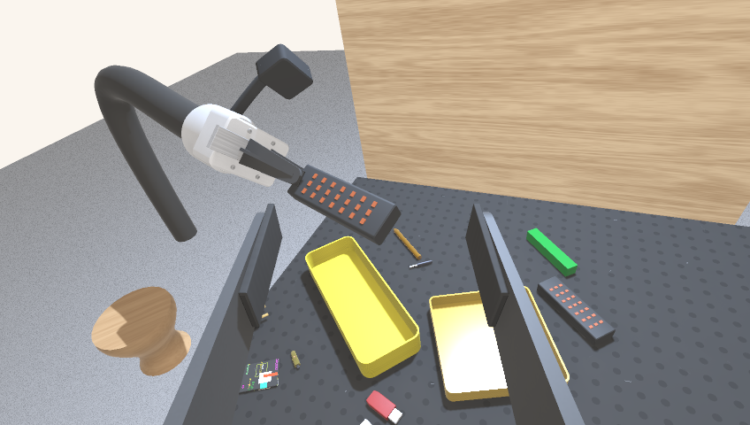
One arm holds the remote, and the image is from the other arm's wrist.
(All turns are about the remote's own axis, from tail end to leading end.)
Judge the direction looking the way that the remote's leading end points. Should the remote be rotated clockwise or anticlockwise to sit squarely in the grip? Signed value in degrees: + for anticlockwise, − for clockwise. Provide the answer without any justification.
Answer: -16
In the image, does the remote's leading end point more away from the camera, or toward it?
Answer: Toward
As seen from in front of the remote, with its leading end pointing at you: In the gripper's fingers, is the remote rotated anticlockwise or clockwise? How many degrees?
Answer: Clockwise, 16°
